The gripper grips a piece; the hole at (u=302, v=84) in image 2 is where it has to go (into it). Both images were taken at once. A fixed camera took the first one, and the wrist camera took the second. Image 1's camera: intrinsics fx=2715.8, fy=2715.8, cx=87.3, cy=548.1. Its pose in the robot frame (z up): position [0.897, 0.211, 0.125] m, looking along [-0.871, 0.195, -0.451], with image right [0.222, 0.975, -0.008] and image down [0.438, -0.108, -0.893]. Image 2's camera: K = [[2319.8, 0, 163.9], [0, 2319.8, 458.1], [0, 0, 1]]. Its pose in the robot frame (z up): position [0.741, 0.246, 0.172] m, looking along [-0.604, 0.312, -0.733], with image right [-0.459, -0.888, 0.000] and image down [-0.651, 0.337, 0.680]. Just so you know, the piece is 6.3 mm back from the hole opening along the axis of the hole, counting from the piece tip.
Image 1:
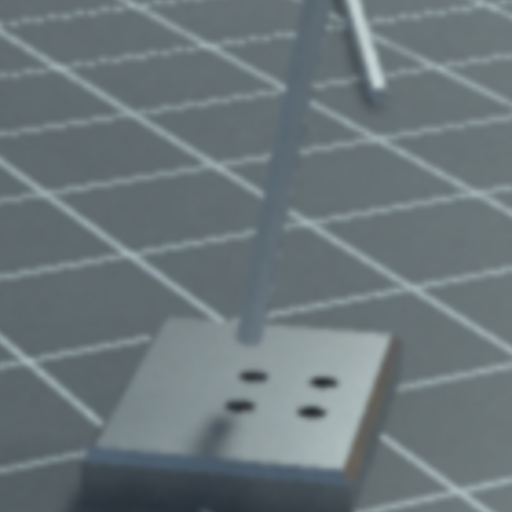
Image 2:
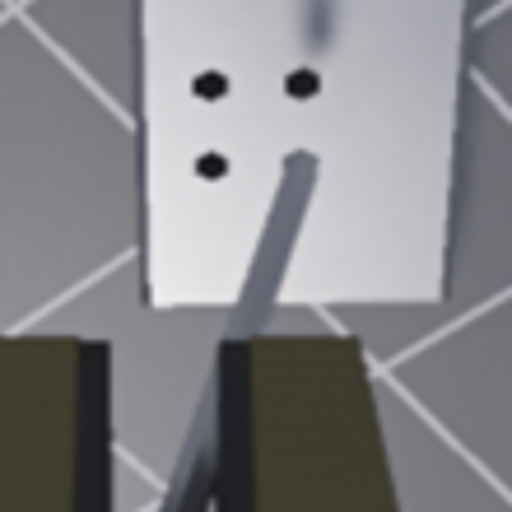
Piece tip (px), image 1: (248, 339)
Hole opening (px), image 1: (240, 406)
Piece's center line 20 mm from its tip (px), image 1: (279, 186)
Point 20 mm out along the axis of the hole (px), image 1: (243, 232)
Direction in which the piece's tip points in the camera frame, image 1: [-0.12, 0.75, 0.65]
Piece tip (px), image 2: (304, 164)
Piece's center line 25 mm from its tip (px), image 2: (258, 296)
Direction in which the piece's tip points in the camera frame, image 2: [0.19, -0.50, 0.84]
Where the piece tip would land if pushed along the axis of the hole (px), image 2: (300, 122)
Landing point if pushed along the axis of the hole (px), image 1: (247, 392)
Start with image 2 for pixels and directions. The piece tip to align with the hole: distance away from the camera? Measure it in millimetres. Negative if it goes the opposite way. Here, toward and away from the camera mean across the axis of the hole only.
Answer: -3.8
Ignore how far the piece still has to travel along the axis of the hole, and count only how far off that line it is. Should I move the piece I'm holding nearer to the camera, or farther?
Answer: I should move it nearer.
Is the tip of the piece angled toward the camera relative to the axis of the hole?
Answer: No
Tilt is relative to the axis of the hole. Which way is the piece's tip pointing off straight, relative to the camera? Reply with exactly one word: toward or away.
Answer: away
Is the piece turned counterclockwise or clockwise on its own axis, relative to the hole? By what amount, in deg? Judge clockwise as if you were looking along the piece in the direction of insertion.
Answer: Can't tell exactly from this view: probably between 23° clockwise and 13° counterclockwise. I'd look again from closer, or from another side.
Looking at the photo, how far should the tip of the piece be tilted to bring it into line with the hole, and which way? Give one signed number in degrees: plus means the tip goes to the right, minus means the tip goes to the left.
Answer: -10°
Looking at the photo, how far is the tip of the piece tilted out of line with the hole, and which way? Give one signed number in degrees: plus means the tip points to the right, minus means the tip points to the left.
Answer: 10°
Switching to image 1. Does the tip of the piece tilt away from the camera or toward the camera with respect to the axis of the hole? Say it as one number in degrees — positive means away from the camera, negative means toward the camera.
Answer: 14
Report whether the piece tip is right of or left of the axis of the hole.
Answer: Right
